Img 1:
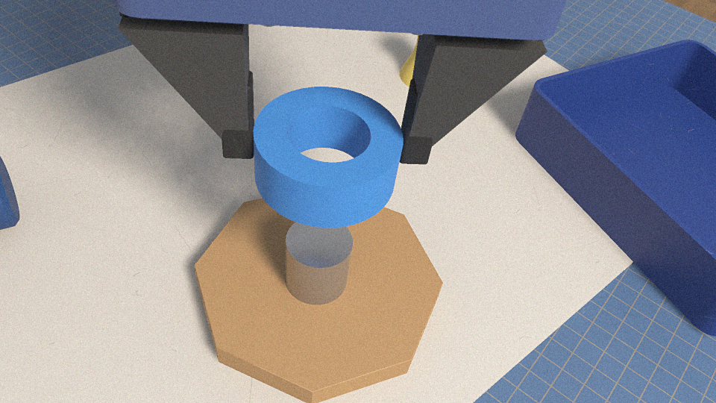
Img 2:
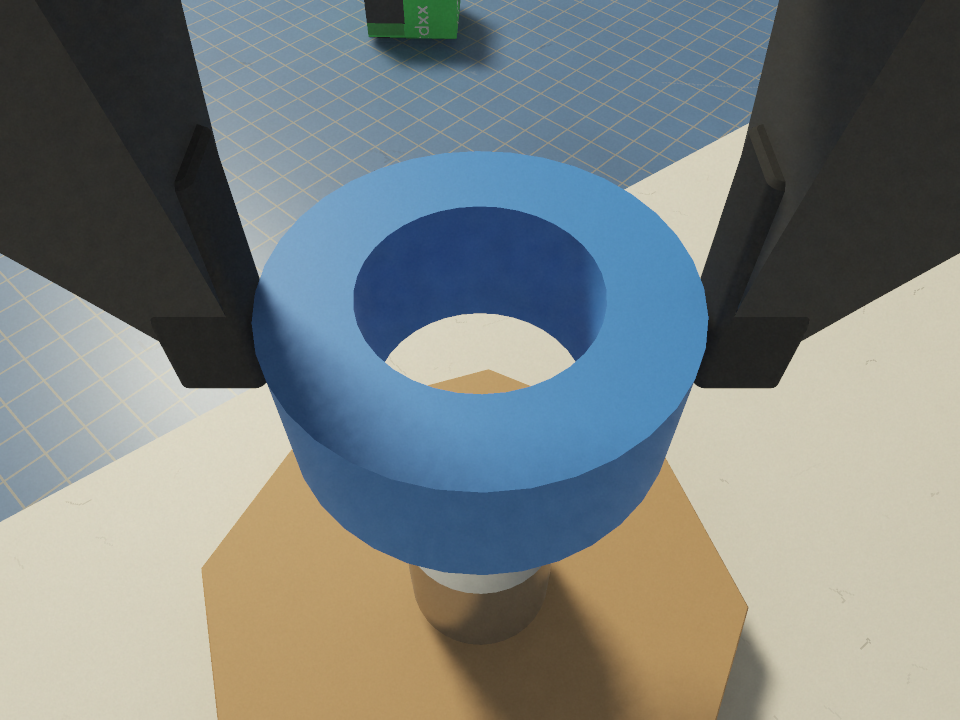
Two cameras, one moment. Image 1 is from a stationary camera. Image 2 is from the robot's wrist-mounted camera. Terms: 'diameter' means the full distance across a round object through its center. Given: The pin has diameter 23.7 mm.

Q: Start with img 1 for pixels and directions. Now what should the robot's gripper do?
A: It's lined up and straight, so guide it straight on.
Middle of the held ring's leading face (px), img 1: (325, 174)
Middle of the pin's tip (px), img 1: (319, 240)
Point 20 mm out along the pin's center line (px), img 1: (322, 202)
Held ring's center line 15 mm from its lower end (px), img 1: (328, 139)
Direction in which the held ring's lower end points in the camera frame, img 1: [-0.10, 0.67, 0.73]
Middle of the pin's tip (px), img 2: (480, 516)
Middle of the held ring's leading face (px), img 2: (480, 393)
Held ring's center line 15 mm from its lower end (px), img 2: (479, 307)
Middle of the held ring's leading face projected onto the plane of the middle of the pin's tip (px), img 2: (480, 518)
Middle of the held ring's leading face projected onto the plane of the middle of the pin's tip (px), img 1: (319, 239)
